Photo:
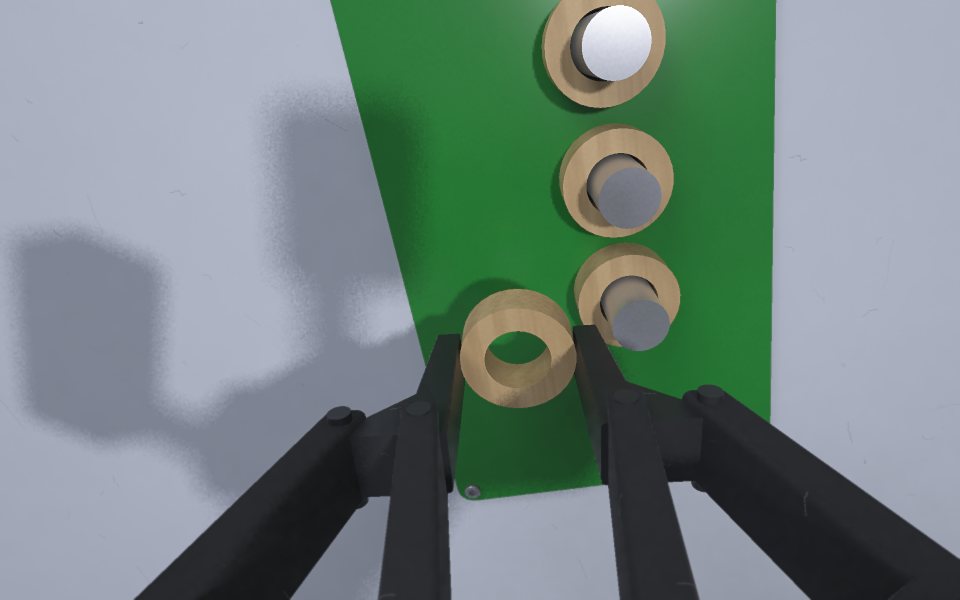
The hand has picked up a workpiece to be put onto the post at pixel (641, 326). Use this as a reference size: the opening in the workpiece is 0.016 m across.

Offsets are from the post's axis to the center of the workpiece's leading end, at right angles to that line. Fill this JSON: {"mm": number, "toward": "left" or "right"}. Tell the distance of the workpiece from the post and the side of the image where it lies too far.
{"mm": 31, "toward": "left"}

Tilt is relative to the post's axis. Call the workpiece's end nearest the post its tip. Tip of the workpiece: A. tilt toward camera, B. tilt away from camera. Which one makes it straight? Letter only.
B

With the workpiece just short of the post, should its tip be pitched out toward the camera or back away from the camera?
Back away from the camera
